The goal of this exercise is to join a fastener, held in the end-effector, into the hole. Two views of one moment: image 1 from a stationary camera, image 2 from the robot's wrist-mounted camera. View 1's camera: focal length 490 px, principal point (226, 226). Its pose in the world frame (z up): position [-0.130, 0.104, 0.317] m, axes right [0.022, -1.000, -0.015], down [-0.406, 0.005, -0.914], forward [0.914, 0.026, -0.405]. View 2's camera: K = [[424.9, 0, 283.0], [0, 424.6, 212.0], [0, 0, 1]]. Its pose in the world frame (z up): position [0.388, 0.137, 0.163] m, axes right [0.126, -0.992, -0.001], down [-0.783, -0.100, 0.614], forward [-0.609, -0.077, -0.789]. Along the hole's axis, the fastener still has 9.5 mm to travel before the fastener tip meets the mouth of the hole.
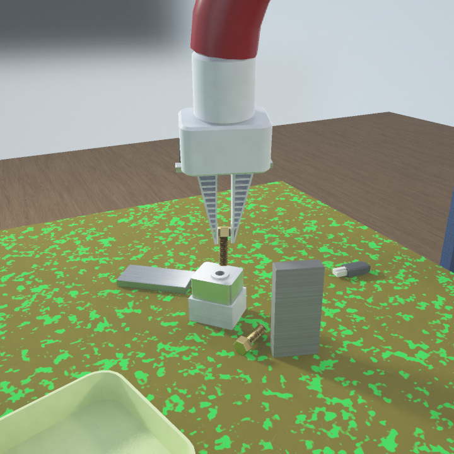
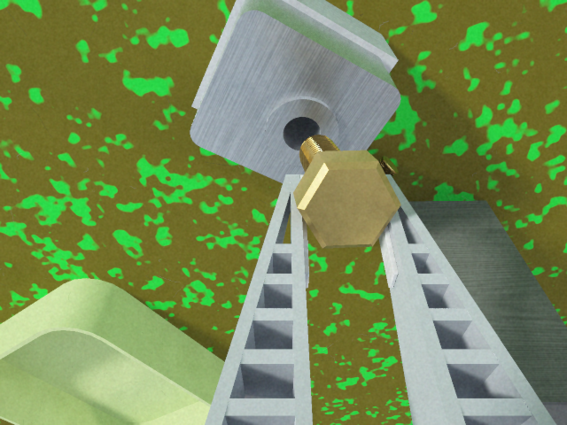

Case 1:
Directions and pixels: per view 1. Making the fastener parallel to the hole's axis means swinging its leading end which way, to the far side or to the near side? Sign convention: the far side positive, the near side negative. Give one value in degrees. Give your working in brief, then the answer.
If it were straight, the fastener would be seen about 62° from end-on
It's seen about 79° from end-on
Its tail end leans 79 - 62 = 17° to the far side, so its leading end points to the near side
=> 17
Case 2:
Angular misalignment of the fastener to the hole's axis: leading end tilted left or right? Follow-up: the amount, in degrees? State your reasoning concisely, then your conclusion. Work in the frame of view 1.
Leading end at (223, 265)
30 mm back along its center line: (223, 237)
If it were straight, that would be at (222, 240)
The difference has a component of 1.0 px right
At about 0.95 px/mm, that's 1.0 / 0.95 = 1.1 mm
Its tail end leans asin(1.1 / 30) = 2° that way, so its leading end points left
=> left, 2 degrees
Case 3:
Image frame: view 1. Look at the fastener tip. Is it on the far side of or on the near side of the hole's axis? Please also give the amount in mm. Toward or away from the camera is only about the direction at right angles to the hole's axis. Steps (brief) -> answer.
View 1: leading end at (223, 265), hole at (219, 273)
View 2: leading end at (317, 153), hole at (301, 134)
Let g be the gap along the axis, d the offset away from view 1's camera, and s the offset to the right in view 1
s ≈ 3.8 mm
In view 1 it looks 8.2 mm out along the axis: 0.87 g + 0.49 d = 8.2
In view 2 it looks 5.1 mm out along the axis: 0.46 g - 0.87 d + 0.15 s = 5.1
Solving: g = 9.5 mm, d = -0.2 mm
=> near side, 0.2 mm
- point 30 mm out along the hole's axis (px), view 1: (219, 248)
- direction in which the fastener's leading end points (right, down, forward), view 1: [-0.01, 0.99, 0.12]
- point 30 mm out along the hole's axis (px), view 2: (306, 197)
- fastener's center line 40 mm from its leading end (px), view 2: (348, 205)
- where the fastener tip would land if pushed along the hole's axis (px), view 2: (315, 135)
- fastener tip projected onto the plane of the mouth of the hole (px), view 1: (223, 273)
